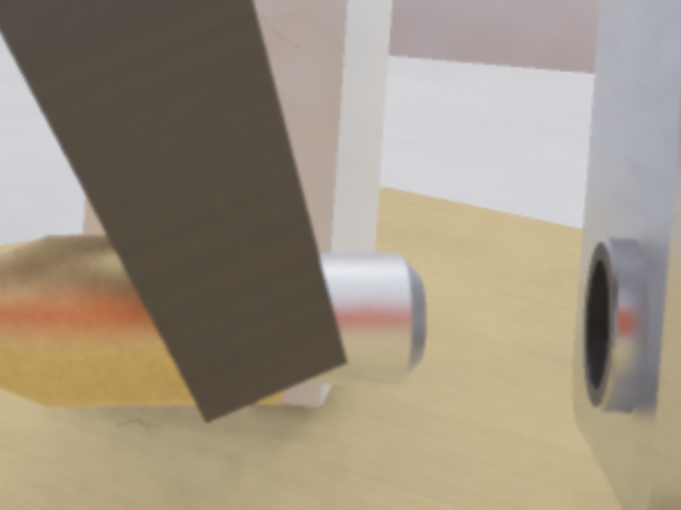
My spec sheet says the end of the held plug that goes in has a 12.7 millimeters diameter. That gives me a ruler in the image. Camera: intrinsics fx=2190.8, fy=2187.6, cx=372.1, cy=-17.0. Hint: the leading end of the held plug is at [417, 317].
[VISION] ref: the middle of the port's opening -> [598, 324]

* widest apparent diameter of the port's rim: 130 px
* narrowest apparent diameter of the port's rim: 23 px

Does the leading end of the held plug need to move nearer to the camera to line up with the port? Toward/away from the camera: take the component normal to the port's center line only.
no

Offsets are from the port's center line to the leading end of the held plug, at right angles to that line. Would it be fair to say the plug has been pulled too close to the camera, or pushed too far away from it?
pulled

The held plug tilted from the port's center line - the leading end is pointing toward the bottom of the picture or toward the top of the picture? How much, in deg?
up, 3°

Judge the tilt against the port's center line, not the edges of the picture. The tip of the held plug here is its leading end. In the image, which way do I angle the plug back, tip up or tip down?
Tip down
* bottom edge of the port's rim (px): [595, 389]

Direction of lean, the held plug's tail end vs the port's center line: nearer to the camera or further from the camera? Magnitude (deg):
nearer, 6°

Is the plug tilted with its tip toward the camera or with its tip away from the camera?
It's tilted 6° with its tip away from the camera.
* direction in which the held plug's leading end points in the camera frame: [0.98, 0.02, 0.18]
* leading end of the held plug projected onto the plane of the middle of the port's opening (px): [616, 327]

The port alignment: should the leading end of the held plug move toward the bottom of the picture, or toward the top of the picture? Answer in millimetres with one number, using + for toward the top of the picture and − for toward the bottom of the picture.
0
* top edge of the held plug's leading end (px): [417, 272]
